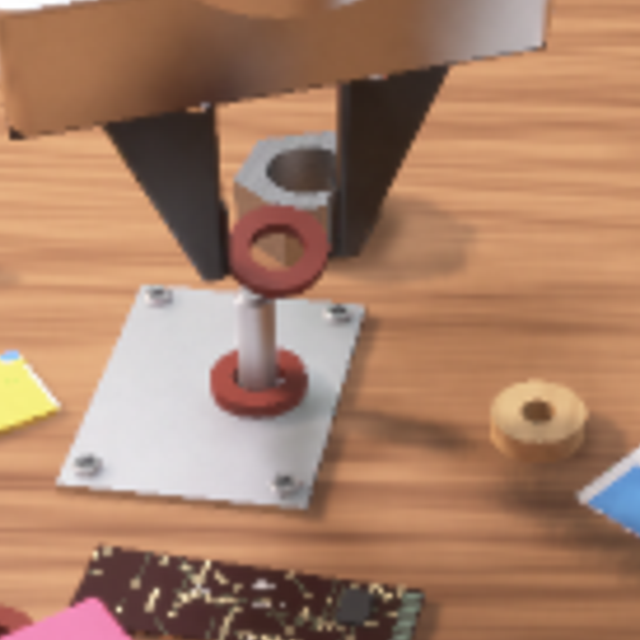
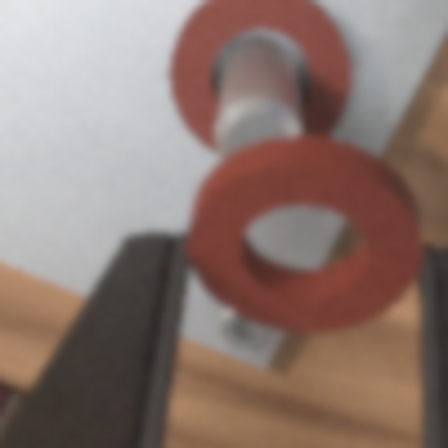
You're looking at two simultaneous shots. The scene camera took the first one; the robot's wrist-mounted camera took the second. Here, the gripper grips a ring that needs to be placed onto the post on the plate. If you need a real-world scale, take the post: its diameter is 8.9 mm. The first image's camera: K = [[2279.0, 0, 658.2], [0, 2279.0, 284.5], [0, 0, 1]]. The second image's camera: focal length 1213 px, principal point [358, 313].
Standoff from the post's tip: 11.4 mm
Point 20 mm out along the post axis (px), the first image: [250, 216]
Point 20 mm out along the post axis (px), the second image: [254, 215]
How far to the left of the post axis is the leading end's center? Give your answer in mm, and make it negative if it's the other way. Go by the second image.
-4.7
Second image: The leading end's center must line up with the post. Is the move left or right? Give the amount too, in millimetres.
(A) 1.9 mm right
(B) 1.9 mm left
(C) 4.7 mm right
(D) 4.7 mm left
D
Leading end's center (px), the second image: [306, 223]
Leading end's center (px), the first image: [277, 256]
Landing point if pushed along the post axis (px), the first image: [279, 298]
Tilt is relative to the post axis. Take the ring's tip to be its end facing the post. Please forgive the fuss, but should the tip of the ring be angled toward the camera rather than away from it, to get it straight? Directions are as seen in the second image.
No
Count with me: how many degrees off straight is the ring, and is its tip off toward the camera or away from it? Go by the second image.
21.0 degrees, toward the camera.
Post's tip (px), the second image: [258, 143]
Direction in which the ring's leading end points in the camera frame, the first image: [-0.13, 0.53, 0.84]
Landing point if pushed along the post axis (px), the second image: [304, 182]
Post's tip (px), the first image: [254, 290]
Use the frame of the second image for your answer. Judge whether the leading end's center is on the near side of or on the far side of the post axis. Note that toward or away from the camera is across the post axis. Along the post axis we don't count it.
Far side
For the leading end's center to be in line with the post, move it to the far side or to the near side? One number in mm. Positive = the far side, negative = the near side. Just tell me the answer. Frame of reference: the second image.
-4.2
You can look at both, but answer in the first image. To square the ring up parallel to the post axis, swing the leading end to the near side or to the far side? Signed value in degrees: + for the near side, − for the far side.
21.3
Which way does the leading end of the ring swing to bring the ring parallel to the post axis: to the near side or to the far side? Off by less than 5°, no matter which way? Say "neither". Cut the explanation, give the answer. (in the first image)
Near side
